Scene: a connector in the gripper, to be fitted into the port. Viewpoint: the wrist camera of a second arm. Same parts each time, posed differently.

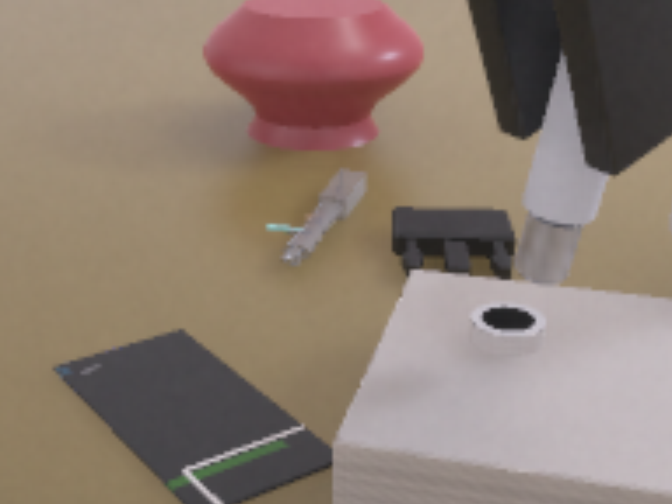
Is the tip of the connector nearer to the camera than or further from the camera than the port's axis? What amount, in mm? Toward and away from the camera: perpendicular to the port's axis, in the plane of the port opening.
Nearer, 4.7 mm
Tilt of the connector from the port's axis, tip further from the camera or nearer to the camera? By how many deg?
Further, 2°
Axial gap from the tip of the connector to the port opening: 11.9 mm

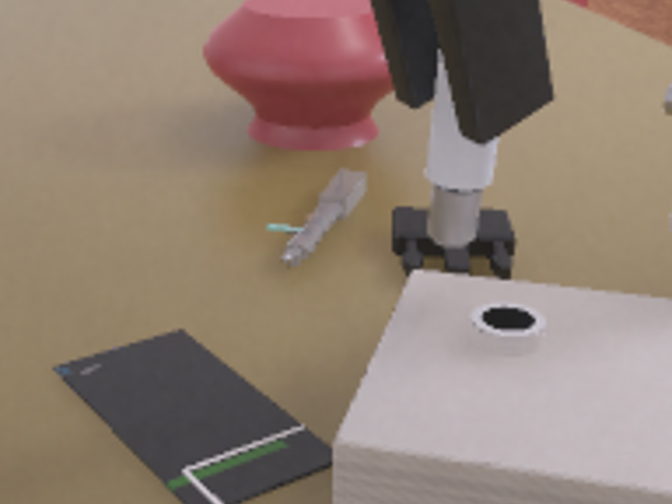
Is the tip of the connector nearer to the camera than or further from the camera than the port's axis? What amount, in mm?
Further, 15.0 mm
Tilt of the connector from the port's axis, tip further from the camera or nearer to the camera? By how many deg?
Further, 3°
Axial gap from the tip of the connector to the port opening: 9.6 mm

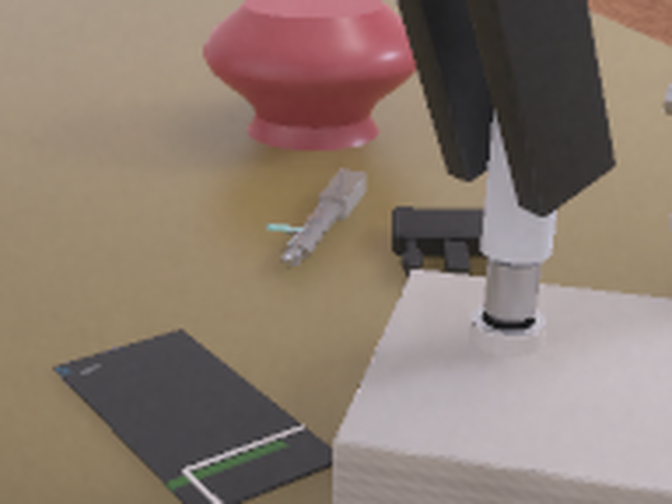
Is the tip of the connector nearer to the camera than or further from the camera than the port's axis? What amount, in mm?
0.0 mm
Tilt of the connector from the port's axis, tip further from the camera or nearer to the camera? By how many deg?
0°
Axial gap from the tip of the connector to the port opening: 0.8 mm

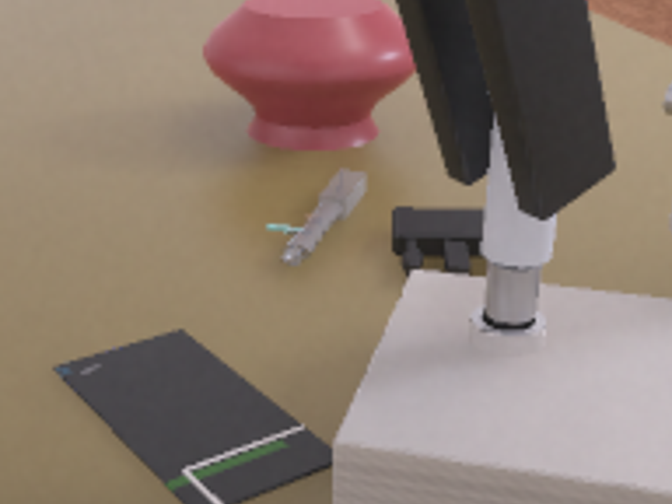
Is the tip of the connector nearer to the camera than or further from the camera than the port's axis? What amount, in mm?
Further, 0.1 mm
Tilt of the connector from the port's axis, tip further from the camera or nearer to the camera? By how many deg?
0°
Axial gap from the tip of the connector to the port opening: 0.2 mm

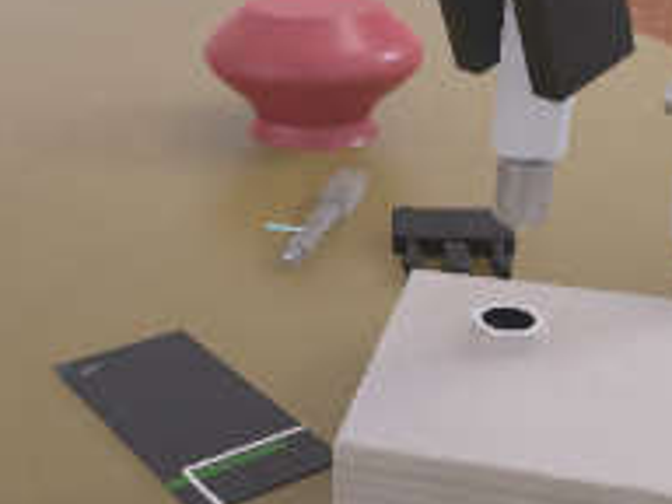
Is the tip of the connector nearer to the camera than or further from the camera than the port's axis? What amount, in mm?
Further, 0.1 mm
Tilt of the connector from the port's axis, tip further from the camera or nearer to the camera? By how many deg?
0°
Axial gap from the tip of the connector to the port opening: 20.6 mm

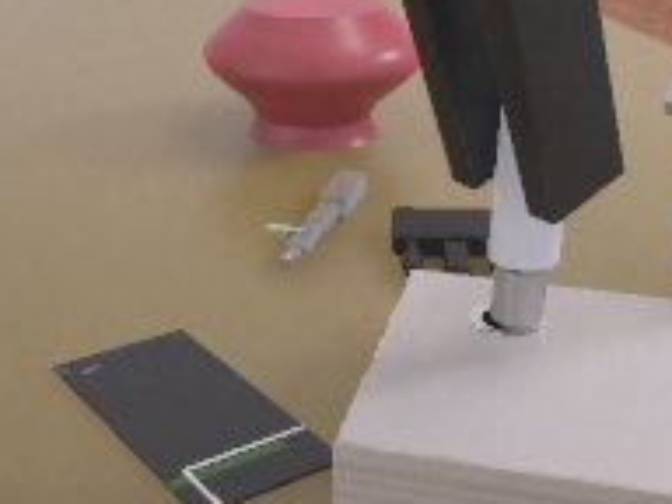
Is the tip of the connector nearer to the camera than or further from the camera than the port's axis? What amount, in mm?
Nearer, 1.4 mm
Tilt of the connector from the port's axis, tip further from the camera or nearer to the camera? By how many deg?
0°
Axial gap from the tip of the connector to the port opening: 0.2 mm

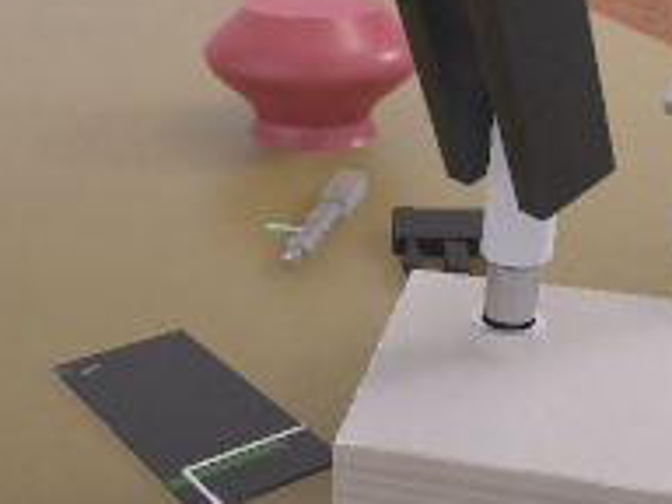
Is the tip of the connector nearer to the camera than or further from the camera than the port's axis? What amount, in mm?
Nearer, 0.2 mm
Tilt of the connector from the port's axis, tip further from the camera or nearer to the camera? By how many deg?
0°
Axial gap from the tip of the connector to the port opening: 0.2 mm

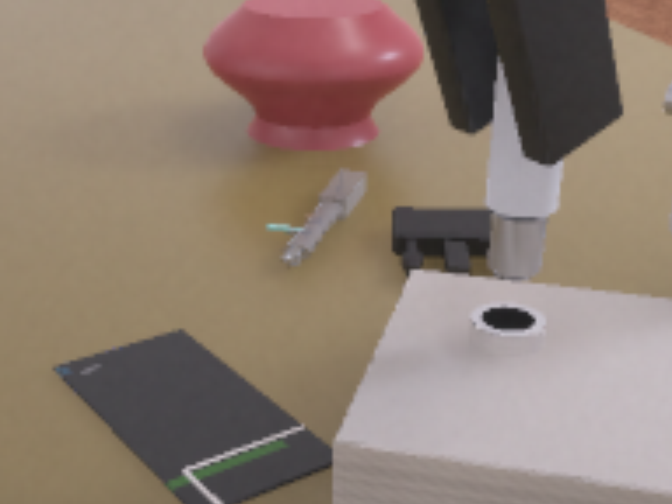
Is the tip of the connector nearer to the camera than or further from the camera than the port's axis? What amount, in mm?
0.0 mm
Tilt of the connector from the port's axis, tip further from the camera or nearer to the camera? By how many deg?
0°
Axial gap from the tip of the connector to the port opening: 9.8 mm
